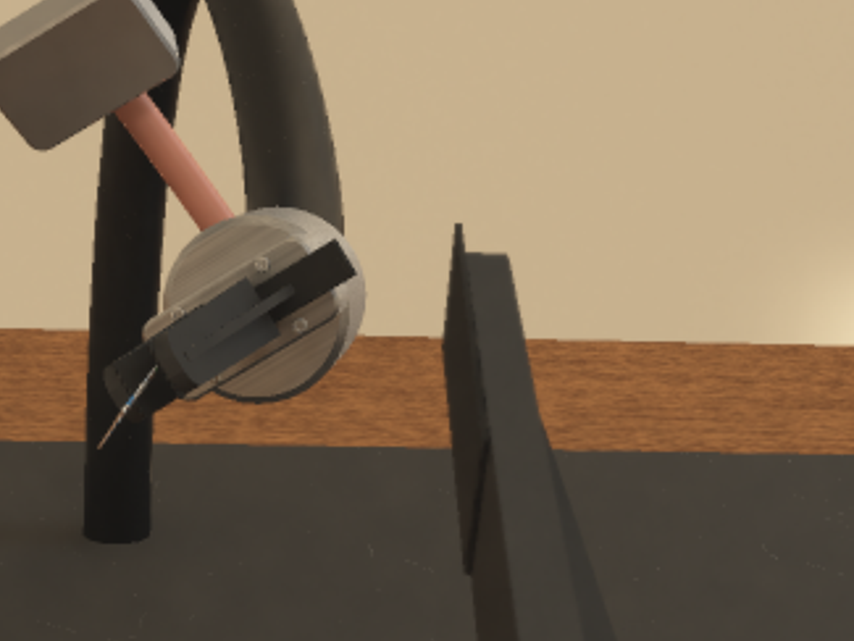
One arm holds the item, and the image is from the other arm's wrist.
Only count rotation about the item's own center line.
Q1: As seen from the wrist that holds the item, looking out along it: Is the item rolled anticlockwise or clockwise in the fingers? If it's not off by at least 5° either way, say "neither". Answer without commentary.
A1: clockwise

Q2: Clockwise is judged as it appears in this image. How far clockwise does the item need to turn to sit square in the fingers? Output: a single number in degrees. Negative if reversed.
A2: 25
